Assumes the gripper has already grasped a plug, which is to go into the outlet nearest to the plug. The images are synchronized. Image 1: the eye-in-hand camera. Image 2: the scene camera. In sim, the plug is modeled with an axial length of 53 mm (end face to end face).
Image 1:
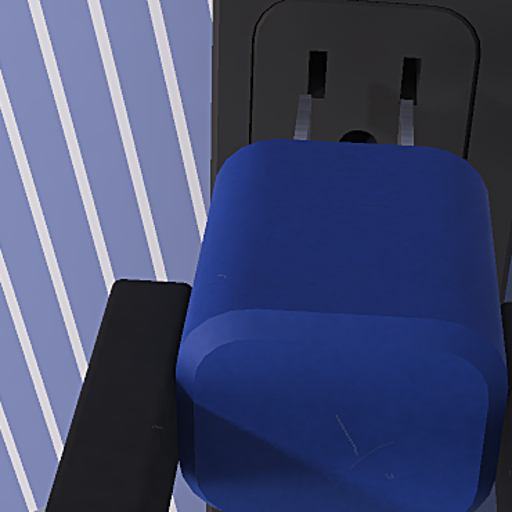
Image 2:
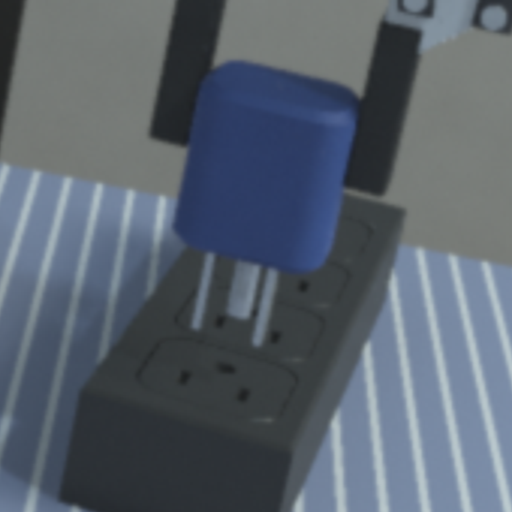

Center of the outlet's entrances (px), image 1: (361, 111)
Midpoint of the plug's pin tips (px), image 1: (353, 152)
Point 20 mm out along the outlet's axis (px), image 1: (357, 189)
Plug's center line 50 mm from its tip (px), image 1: (339, 414)
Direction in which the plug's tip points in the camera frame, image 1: [0.05, -0.53, 0.85]
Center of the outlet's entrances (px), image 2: (217, 377)
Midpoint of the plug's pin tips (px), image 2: (232, 324)
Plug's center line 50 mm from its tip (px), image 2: (280, 101)
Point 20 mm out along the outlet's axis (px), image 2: (236, 291)
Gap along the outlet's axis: 13.0 mm
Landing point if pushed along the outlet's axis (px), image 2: (220, 380)
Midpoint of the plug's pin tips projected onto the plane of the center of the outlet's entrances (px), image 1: (355, 103)
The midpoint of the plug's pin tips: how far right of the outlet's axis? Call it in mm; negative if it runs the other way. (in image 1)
-0.8
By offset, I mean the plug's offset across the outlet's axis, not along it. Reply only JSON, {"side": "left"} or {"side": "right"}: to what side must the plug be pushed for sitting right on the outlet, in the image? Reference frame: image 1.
{"side": "right"}
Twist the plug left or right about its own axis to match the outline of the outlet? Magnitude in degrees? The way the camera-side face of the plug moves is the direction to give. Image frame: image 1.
Right, 1.1 degrees
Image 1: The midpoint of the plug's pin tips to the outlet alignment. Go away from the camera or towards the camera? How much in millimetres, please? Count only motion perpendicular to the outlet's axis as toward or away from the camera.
Away, 1.2 mm
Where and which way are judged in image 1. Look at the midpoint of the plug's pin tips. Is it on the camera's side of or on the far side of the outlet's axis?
Camera's side
